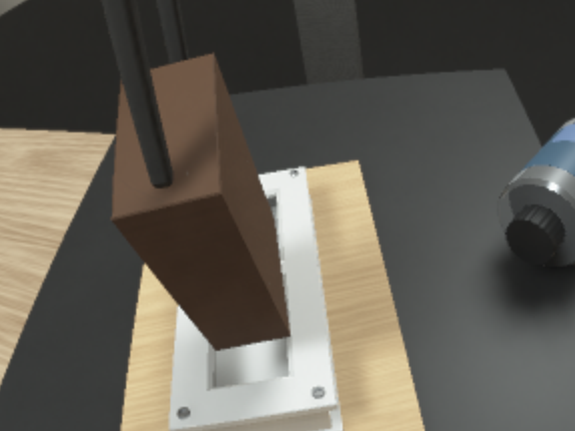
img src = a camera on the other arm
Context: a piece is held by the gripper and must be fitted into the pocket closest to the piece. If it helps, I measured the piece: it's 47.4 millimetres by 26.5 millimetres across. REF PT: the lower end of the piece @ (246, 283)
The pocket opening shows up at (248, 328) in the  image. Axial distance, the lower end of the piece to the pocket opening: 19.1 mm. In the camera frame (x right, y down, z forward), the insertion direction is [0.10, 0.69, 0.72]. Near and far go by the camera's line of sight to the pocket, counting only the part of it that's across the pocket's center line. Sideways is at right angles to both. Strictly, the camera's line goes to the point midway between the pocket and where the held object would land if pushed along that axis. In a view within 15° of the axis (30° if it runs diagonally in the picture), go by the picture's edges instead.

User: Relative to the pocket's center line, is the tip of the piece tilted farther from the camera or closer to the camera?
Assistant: Farther
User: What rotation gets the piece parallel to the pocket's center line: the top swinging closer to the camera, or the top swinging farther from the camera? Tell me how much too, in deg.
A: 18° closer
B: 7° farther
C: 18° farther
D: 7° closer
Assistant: C
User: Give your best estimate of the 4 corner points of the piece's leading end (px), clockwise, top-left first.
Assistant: (208, 236), (274, 221), (289, 336), (217, 350)
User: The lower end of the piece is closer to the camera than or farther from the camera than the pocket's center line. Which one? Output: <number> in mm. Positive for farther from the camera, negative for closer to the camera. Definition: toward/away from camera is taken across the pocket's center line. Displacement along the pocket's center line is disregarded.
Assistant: 3.1
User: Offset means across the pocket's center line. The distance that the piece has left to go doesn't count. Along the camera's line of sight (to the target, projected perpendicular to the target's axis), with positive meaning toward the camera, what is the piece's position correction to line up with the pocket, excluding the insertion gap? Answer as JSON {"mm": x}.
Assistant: {"mm": 3.1}
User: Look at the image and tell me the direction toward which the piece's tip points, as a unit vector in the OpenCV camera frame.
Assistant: [0.09, 0.42, 0.90]
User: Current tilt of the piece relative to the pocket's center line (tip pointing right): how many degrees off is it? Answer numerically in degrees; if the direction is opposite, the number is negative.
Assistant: 6
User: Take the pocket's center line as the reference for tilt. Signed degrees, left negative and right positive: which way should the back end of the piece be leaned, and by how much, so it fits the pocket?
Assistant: +6°
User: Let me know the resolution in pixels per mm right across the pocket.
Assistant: 2.7
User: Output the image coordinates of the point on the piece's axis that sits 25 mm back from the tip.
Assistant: (227, 248)
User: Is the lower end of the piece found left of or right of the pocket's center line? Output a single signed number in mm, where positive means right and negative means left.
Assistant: 4.4
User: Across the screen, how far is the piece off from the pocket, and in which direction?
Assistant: 4.4 mm to the right
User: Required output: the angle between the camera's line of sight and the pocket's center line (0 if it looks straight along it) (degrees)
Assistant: 44
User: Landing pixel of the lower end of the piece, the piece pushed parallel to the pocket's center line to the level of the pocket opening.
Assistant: (258, 319)
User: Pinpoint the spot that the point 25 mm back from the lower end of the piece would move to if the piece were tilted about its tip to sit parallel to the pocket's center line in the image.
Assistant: (229, 229)
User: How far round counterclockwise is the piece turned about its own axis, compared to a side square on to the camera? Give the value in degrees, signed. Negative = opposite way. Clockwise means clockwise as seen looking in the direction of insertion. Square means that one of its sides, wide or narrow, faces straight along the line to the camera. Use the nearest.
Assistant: -20
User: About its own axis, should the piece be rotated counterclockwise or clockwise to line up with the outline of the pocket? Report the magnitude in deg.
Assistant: 0°
